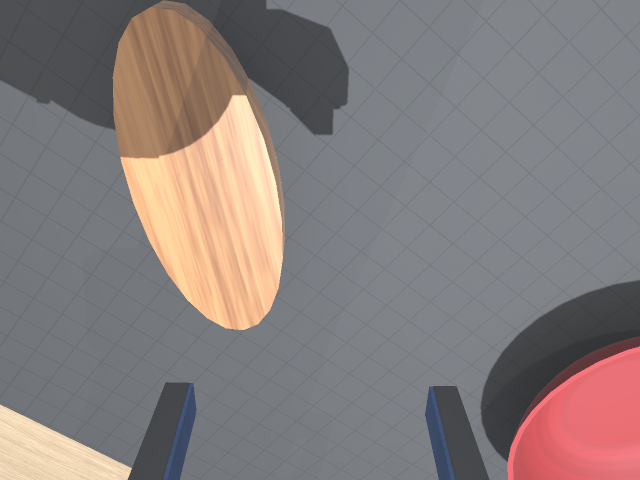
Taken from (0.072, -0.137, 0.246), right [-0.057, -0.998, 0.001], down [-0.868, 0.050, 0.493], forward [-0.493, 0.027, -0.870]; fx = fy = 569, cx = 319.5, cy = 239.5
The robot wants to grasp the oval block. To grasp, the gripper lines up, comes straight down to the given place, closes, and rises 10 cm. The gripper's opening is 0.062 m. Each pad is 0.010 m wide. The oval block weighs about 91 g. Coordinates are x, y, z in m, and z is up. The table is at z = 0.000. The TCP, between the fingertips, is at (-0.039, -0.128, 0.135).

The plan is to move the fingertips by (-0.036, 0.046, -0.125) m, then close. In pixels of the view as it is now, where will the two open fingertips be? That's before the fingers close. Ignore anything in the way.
(162, 269) and (289, 271)

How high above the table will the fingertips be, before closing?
0.010 m

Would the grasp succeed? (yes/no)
yes

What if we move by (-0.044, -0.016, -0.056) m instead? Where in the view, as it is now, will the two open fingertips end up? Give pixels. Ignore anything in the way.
(281, 371) and (439, 373)

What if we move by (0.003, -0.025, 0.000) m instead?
(288, 384) and (523, 387)
